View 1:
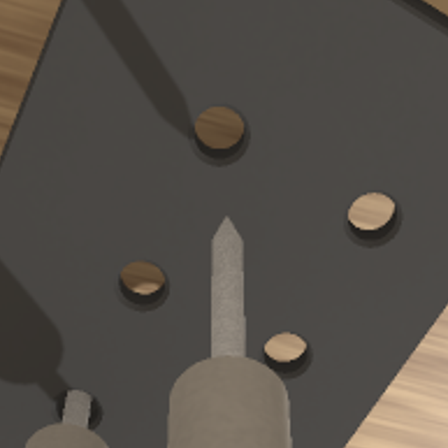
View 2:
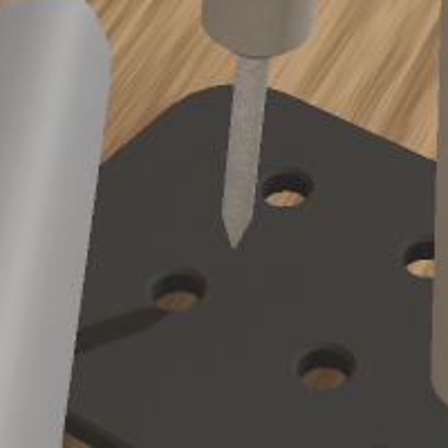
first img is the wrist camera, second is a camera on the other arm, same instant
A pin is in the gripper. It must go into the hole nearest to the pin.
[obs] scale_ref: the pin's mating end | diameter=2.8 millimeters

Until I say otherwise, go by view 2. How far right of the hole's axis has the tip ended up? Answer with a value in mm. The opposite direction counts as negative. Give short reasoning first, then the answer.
Tip at (233, 246), hole at (176, 288)
Gap along the axis ≈ 5.5 mm
Pushed straight in, it lands at (236, 287)
Its miss has a component of 60.0 px right
Scale that way ≈ 10.64 px/mm
Offset = 60.0 / 10.64 = 5.6 mm
=> +5.6
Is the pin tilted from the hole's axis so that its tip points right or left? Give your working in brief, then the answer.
Tip at (233, 246)
20 mm back along its center line: (250, 83)
If it were straight, that would be at (223, 81)
The difference has a component of 26.6 px right
At about 11.58 px/mm, that's 26.6 / 11.58 = 2.3 mm
Its back end leans asin(2.3 / 20) = 7° that way, so its tip points left
=> Left
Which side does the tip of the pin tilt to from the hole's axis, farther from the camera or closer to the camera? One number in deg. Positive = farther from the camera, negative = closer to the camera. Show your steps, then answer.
If it were straight, the pin would be seen about 45° from end-on
It's seen about 45° from end-on
Its back end leans 45 - 45 = 0°
=> 0
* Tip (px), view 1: (226, 219)
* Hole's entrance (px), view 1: (219, 135)
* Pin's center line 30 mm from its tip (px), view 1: (229, 429)
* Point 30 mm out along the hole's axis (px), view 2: (154, 41)
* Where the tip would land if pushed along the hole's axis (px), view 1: (227, 194)
